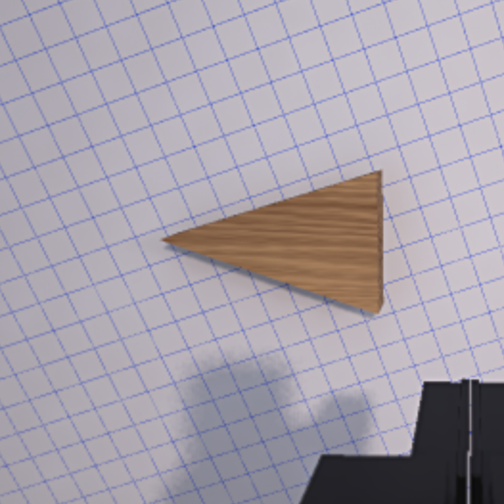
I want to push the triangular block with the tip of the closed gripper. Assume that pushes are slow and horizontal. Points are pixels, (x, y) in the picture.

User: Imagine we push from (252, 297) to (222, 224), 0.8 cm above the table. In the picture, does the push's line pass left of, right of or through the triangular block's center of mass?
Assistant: Left of it

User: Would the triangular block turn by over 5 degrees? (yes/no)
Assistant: yes
